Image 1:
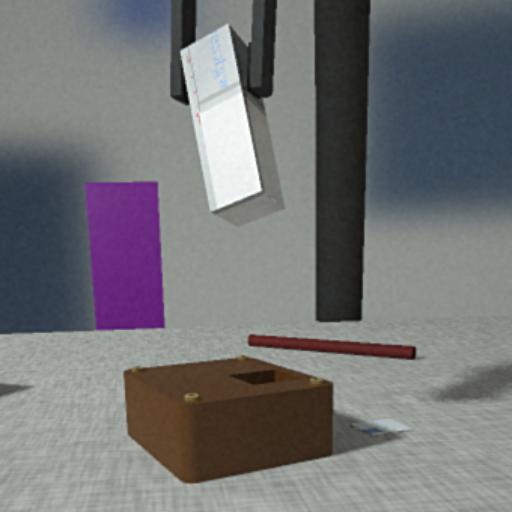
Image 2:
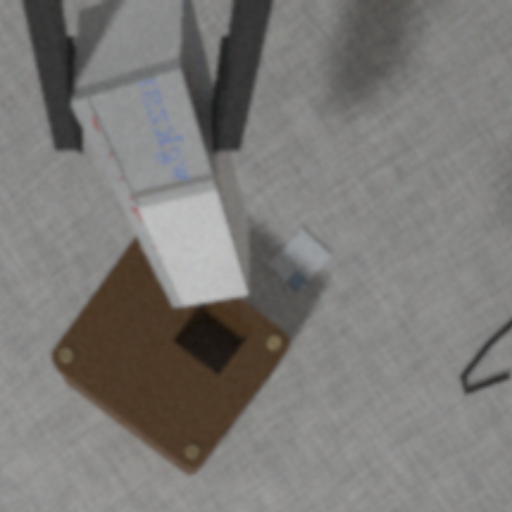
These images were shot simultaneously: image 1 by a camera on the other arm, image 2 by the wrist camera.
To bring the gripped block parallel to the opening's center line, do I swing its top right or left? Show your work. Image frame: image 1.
Tip at (248, 210)
50 mm back along its center line: (222, 78)
If it were straight, that would be at (246, 51)
The difference has a component of 25.2 px left
At about 2.91 px/mm, that's 25.2 / 2.91 = 8.7 mm
Its top leans asin(8.7 / 50) = 10° that way, so its tip points right
Answer: Right

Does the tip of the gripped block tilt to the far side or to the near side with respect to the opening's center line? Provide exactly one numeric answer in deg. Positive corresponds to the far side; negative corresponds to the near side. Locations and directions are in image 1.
-20
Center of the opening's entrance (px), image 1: (264, 376)
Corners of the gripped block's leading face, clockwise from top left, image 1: (210, 212), (261, 191), (285, 208), (237, 227)
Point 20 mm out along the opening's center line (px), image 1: (264, 323)
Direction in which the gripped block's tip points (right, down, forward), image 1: [0.18, 0.98, -0.11]
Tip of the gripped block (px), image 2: (211, 268)
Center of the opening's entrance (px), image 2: (213, 334)
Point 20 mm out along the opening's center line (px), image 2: (217, 313)
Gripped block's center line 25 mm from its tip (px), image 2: (184, 195)
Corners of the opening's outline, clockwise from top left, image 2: (207, 292), (254, 328), (218, 376), (172, 340)
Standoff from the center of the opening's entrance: 59.3 mm
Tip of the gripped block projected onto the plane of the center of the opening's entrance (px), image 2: (200, 341)
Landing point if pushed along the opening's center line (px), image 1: (251, 377)
